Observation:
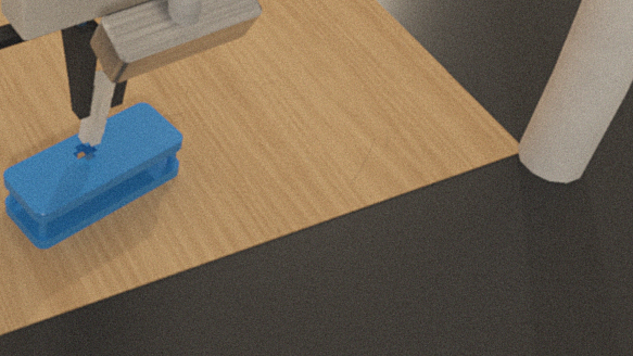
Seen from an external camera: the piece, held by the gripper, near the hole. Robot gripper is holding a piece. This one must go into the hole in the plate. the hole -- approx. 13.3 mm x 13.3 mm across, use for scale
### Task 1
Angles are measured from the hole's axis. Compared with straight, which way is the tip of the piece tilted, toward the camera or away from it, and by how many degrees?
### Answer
Away from the camera, 6°
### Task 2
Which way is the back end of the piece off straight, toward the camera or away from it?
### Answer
Toward the camera, by 6°.
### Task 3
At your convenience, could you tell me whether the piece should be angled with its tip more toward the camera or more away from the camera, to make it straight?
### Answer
Toward
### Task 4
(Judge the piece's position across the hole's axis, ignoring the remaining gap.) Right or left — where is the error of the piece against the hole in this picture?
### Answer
Right
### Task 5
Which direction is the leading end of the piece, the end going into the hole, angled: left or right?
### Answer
left
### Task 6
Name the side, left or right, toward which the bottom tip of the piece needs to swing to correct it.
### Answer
right
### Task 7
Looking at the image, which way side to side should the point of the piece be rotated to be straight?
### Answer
Right
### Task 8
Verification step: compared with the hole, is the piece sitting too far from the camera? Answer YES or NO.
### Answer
YES
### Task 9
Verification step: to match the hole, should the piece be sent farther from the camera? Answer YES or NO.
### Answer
NO
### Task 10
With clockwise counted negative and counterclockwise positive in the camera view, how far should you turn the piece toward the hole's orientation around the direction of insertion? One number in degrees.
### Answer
+7°
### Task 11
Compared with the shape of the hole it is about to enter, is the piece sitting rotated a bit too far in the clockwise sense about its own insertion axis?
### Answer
Yes
